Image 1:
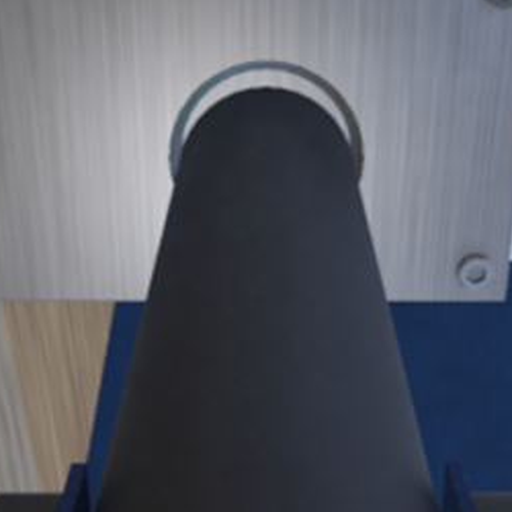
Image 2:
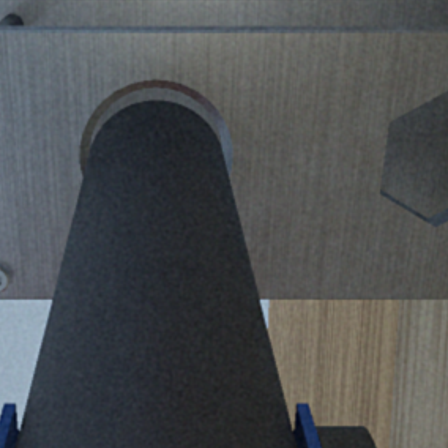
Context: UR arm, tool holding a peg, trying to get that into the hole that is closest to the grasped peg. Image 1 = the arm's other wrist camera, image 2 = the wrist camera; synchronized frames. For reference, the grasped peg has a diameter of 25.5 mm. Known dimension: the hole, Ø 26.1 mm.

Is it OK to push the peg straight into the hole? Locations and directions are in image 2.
Yes. It's lined up and straight, so slide it straight in.
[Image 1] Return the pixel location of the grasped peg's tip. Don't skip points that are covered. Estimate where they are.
[266, 171]
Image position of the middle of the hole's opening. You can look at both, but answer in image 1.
[266, 160]
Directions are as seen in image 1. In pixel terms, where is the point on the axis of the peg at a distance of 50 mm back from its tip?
[266, 315]
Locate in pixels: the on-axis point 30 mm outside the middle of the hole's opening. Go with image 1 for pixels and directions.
[266, 230]
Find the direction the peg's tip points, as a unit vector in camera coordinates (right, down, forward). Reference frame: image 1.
[0.00, -0.48, 0.88]
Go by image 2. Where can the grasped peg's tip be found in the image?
[156, 167]
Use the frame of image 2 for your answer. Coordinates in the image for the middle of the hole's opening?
[156, 158]
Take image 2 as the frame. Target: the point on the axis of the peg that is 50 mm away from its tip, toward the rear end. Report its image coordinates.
[156, 277]
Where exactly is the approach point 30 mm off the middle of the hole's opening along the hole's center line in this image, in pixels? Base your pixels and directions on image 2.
[156, 211]
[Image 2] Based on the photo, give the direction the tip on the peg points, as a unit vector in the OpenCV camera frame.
[0.00, -0.48, 0.88]
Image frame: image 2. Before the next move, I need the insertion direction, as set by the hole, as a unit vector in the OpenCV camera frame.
[0.00, -0.48, 0.88]
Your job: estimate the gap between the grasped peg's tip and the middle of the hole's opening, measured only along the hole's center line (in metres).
0.0057 m
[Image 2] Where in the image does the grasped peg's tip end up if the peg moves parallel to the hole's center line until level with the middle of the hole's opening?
[156, 158]
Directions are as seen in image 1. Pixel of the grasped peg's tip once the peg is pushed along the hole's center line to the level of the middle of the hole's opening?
[266, 160]
